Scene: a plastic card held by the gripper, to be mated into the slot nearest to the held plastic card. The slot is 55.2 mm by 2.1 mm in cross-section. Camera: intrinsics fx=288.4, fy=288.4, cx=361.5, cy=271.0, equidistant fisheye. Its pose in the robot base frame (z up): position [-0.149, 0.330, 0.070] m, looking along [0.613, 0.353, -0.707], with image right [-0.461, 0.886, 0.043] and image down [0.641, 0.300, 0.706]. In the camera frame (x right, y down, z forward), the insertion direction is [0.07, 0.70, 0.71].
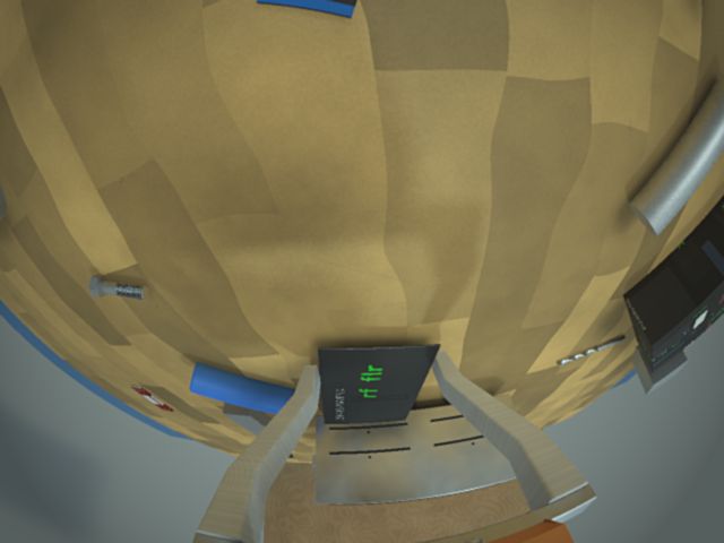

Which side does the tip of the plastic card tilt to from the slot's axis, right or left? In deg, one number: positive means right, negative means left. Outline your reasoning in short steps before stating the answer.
Tip at (365, 422)
50 mm back along its center line: (373, 387)
If it were straight, that would be at (359, 398)
The difference has a component of 13.1 px right
At about 1.94 px/mm, that's 13.1 / 1.94 = 6.8 mm
Its rear end leans asin(6.8 / 50) = 8° that way, so its tip points left
=> -8
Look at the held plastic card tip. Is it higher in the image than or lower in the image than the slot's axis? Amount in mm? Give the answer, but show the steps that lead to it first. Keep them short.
Tip at (365, 422), slot at (368, 427)
Gap along the axis ≈ 11.7 mm
Pushed straight in, it lands at (366, 426)
Its miss has a component of 0.4 px up in the image
Scale that way ≈ 1.33 px/mm
Offset = 0.4 / 1.33 = 0.3 mm
=> Higher, 0.3 mm
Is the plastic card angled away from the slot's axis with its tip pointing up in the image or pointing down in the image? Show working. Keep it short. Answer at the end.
Tip at (365, 422)
50 mm back along its center line: (373, 387)
If it were straight, that would be at (359, 398)
The difference has a component of 10.9 px up in the image
At about 1.76 px/mm, that's 10.9 / 1.76 = 6.2 mm
Its rear end leans asin(6.2 / 50) = 7° that way, so its tip points down in the image
=> Down
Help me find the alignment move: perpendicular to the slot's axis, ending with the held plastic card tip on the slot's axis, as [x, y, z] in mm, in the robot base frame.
[-0.6, 1.1, 0.4]
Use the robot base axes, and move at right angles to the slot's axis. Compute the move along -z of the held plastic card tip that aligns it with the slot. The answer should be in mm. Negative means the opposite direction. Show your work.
Move right ≈ 1.2 mm, along [-0.52, 0.85, 0.04]
Move down in the image ≈ 0.3 mm, along [0.02, -0.04, 1.00]
z: 1.2 × 0.04 + 0.3 × 1.0 = 0.3 mm
=> -0.3
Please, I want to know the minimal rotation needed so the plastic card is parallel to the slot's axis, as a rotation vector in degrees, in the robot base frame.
[-4, 6, 8]
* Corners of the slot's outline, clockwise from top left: (329, 427), (407, 422), (407, 425), (329, 430)
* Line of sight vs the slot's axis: 14°
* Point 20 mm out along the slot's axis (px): (366, 419)
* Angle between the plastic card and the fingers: 71°
